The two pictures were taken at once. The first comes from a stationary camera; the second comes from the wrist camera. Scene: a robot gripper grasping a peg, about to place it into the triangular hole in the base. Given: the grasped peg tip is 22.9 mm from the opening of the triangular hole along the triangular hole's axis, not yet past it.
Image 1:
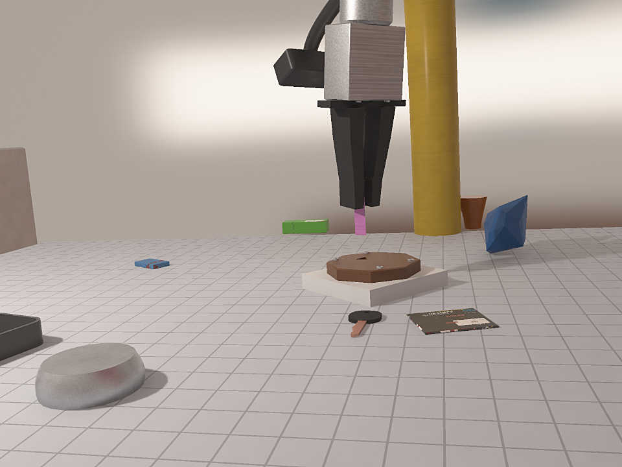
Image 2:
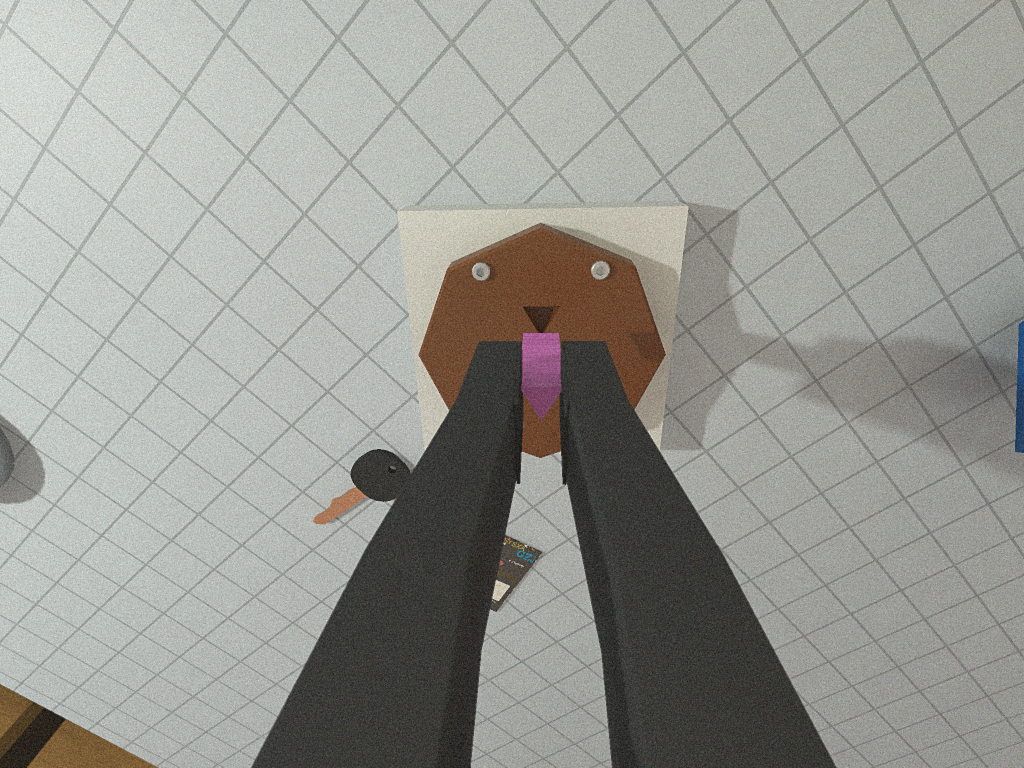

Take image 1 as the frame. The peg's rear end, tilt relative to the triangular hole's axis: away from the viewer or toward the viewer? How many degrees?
0°
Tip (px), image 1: [361, 234]
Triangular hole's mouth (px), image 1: [362, 258]
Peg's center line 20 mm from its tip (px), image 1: [360, 213]
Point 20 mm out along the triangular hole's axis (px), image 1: [361, 237]
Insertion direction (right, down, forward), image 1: [0.06, 0.99, 0.15]
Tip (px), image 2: [540, 342]
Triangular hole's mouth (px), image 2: [541, 316]
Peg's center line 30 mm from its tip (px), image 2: [541, 387]
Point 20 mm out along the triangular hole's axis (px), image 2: [541, 338]
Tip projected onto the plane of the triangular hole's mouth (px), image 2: [541, 317]
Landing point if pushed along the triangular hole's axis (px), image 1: [362, 258]
